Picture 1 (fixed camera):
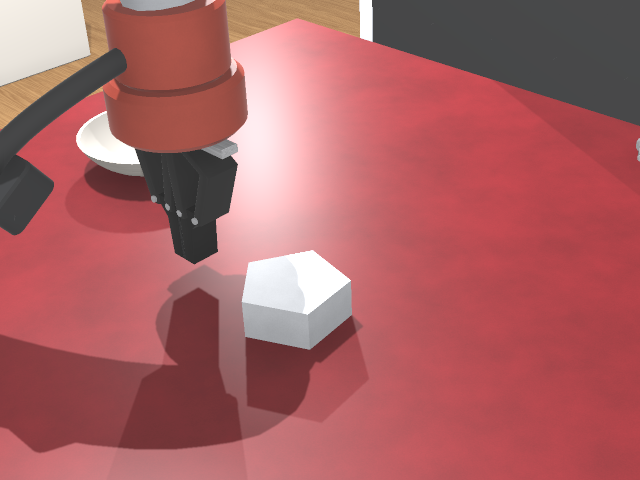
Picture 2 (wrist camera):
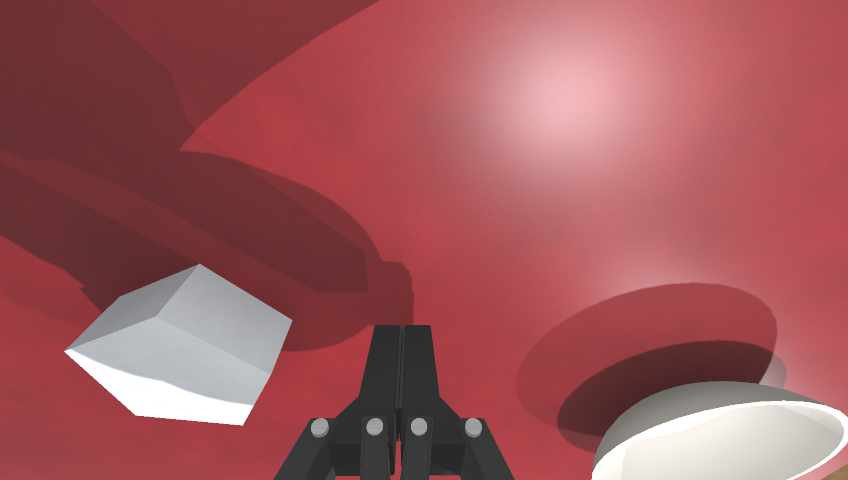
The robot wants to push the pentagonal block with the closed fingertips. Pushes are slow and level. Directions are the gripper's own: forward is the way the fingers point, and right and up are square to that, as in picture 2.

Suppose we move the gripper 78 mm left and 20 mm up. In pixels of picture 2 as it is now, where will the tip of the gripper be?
(179, 304)

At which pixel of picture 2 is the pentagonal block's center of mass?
(196, 351)

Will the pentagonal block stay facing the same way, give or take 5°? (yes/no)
no
